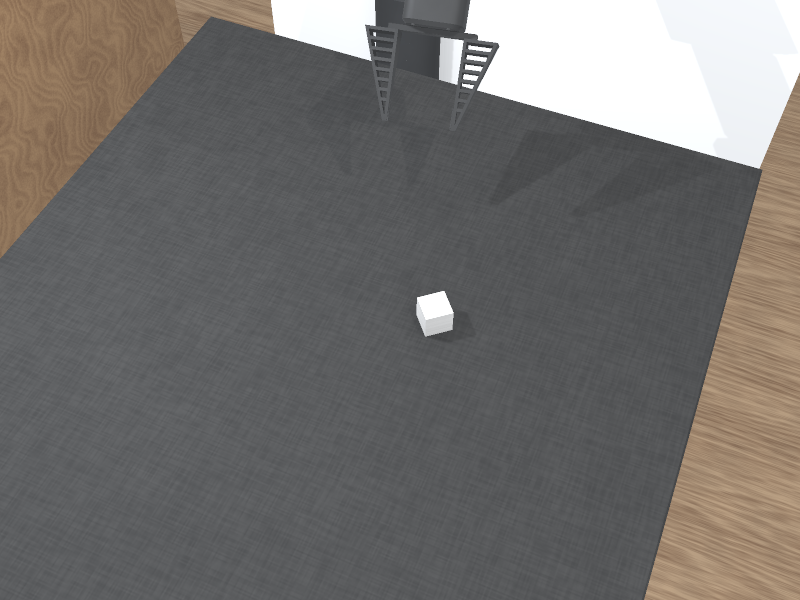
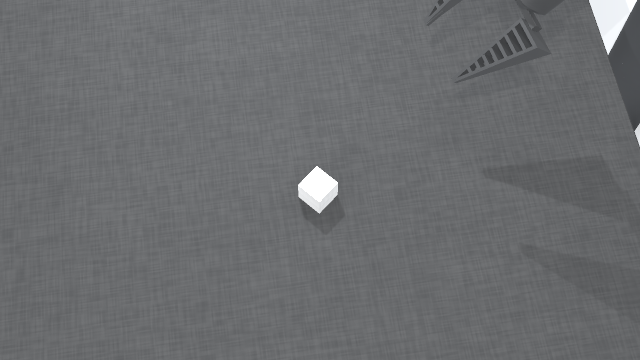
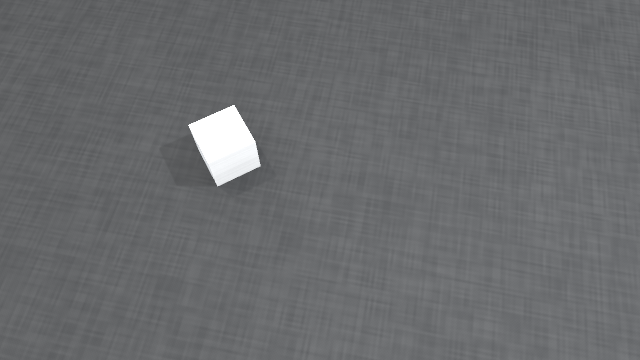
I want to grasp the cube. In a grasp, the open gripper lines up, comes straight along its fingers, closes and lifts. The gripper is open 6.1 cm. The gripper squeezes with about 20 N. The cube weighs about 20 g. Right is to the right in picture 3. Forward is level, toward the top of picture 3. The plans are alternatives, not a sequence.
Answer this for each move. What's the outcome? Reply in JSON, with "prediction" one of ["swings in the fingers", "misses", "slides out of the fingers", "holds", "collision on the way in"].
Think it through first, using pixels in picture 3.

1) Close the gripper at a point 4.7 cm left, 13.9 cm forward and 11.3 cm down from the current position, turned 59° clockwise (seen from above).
Open fingertips: (199, 102) and (244, 180)
Their height above the table: 1.7 cm
Way in: clear.
The fingers overlap it by 1.8 cm from their tips.
Width at the pads: 2.7 cm
Once gripped, the pads press on it head-on.
Weight: about 20 g
Center of mass: (225, 146)
The pads can hold that.
Answer: {"prediction": "holds"}

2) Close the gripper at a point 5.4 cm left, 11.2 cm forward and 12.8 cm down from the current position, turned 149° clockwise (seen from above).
Open fingertips: (160, 217) and (255, 169)
Their height above the table: 0.2 cm
Way in: a finger hits the cube at (229, 108).
Answer: {"prediction": "collision on the way in"}
